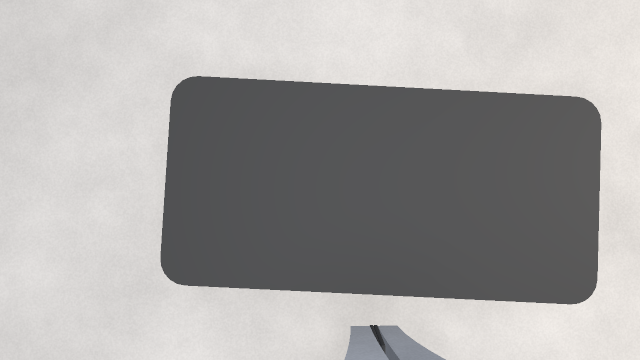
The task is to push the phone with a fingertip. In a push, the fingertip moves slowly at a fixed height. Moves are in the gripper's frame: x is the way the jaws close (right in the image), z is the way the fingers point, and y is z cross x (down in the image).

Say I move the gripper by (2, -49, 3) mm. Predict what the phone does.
It slides along with almost no turn.

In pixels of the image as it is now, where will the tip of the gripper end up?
(376, 212)

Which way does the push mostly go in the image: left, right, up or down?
up

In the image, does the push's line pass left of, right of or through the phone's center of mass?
Through it
